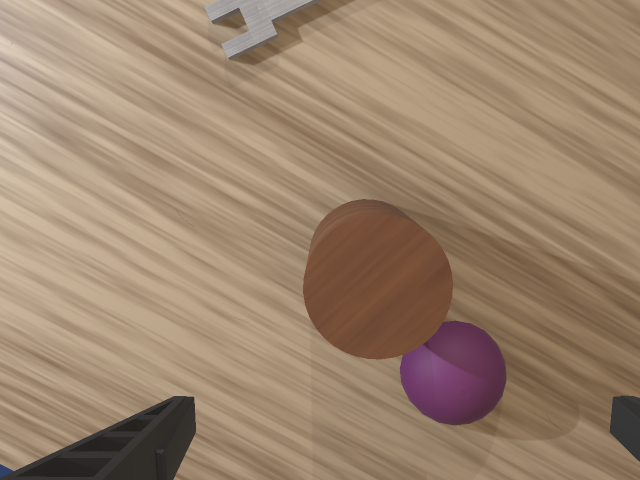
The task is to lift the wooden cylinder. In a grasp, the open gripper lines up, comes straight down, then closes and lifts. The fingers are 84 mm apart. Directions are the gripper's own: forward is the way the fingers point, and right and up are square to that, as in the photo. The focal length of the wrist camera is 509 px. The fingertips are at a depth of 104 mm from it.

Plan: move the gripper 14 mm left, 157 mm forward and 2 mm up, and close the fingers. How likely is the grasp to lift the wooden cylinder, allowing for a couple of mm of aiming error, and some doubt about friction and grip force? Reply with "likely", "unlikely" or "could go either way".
unlikely
